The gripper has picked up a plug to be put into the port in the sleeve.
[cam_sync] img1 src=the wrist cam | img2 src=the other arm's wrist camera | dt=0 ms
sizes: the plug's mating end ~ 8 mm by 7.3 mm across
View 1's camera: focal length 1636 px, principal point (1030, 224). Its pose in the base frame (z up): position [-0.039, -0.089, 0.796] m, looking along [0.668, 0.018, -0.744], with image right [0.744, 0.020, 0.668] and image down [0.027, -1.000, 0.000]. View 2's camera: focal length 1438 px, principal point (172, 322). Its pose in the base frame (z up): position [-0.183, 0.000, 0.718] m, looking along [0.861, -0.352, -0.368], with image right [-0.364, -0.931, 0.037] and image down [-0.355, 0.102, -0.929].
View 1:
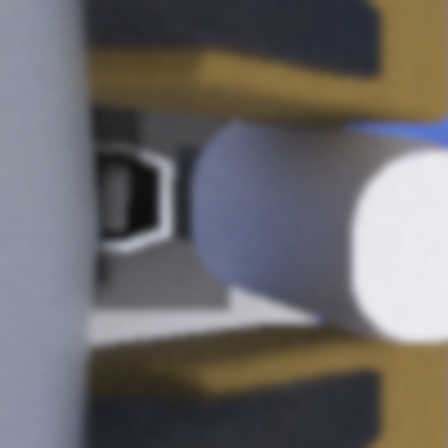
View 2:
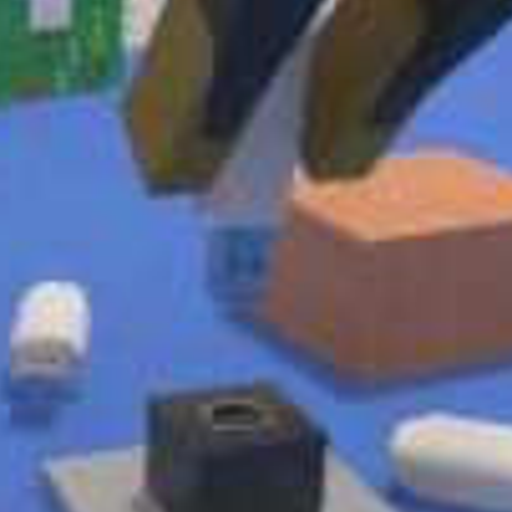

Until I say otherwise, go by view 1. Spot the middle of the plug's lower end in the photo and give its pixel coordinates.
(218, 190)

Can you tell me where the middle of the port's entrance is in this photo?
(115, 197)

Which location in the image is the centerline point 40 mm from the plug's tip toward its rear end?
(420, 243)

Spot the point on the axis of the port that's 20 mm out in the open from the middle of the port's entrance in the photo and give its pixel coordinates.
(175, 194)

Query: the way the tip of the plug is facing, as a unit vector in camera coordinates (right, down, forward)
[-0.70, -0.11, 0.70]

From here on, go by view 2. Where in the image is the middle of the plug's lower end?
(229, 294)

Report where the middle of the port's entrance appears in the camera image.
(236, 414)

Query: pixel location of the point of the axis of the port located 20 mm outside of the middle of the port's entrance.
(243, 292)

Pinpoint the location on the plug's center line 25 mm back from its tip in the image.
(250, 130)

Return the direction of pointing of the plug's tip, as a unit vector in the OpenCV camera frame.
[-0.11, 0.95, 0.28]

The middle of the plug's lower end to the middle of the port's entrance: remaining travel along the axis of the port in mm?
18.2 mm

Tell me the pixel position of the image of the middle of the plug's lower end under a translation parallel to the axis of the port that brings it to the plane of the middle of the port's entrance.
(223, 404)

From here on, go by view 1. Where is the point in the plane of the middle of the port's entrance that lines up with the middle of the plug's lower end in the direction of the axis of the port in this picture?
(161, 193)

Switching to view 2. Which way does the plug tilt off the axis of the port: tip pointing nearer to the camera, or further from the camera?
Nearer

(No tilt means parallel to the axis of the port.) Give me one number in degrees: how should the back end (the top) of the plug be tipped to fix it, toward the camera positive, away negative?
+6°

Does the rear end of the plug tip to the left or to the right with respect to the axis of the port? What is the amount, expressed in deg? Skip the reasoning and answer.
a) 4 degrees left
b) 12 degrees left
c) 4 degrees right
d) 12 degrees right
c

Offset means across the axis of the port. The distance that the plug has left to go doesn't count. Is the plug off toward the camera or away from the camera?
away from the camera

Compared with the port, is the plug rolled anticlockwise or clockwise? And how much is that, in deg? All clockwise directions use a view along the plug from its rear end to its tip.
Anticlockwise, 2 degrees
